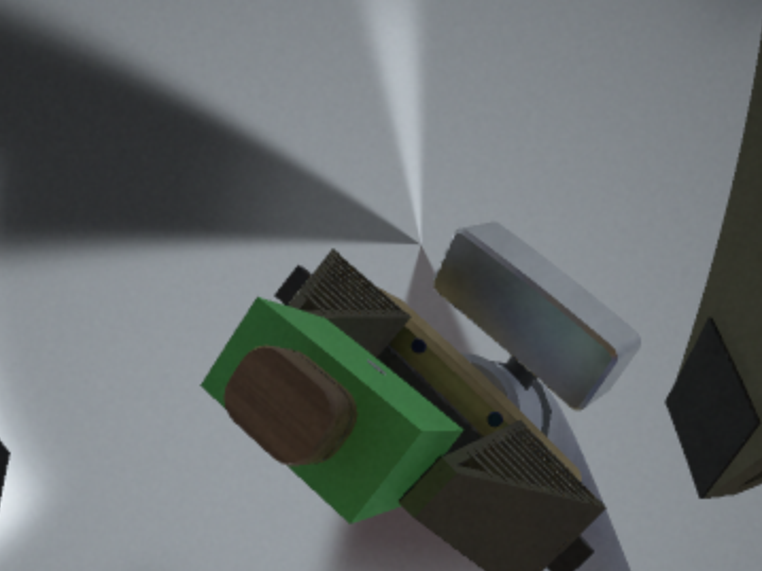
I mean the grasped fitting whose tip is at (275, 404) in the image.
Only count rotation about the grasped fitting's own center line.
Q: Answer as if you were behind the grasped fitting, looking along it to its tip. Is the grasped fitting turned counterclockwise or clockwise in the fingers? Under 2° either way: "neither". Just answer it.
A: Clockwise

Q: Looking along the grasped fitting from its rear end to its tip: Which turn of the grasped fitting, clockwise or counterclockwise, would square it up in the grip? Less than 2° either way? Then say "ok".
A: Counterclockwise

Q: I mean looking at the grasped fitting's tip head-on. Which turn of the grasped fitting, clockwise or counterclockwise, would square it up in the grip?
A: Clockwise

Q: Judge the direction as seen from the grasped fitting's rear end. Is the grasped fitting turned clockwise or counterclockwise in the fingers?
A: Clockwise
